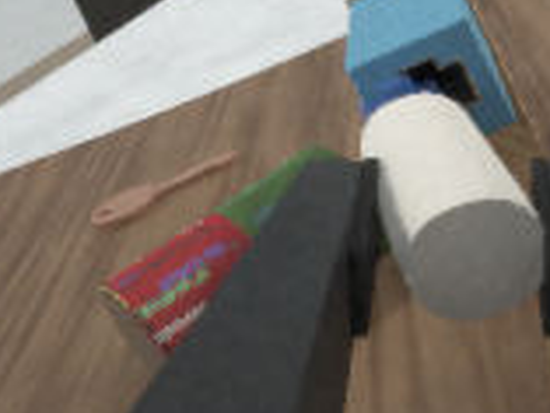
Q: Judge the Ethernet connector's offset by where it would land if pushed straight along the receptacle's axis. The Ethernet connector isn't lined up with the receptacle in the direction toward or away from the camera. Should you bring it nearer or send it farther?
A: Nearer
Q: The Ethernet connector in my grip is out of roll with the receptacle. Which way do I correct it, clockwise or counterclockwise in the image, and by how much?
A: Counterclockwise, by 9°.
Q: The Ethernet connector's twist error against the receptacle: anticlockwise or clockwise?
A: The twist error is clockwise.
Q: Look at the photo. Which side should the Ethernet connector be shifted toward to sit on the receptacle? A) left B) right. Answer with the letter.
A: B
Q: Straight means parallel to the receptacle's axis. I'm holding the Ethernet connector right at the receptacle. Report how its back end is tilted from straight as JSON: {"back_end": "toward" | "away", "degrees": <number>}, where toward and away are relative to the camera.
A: {"back_end": "toward", "degrees": 3}
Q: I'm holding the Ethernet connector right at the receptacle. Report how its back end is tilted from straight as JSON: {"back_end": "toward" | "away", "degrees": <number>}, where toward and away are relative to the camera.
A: {"back_end": "toward", "degrees": 3}
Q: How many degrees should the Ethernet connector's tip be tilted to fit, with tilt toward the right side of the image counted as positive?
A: 7°
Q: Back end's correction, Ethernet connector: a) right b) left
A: b
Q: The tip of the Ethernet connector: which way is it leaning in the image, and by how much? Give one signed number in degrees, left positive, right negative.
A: 7°
